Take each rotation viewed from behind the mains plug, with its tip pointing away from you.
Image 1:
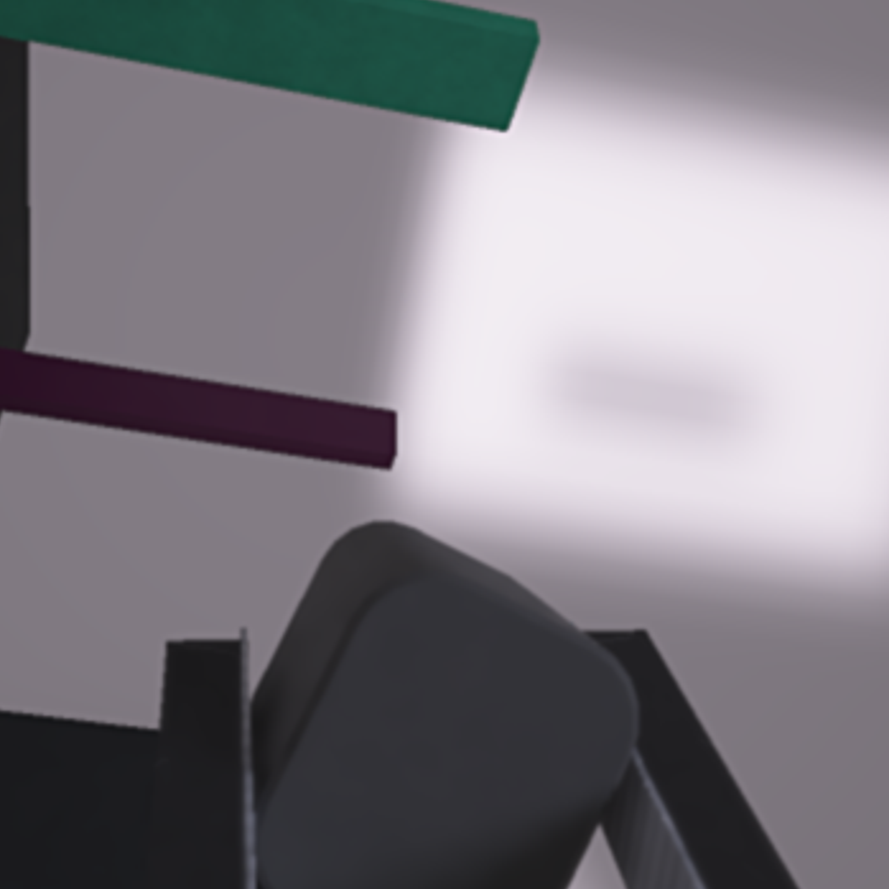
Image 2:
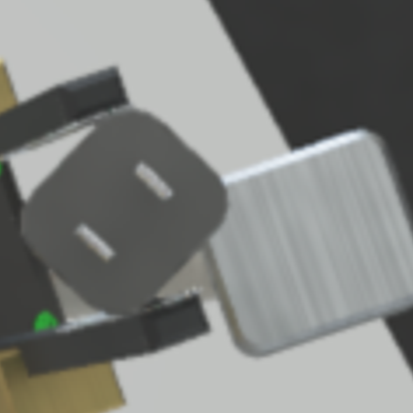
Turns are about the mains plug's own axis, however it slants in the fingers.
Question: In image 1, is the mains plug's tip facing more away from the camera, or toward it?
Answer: away
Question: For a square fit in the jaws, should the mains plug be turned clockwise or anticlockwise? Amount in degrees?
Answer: 27° anticlockwise
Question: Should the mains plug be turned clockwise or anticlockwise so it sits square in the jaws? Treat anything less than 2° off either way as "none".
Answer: anticlockwise
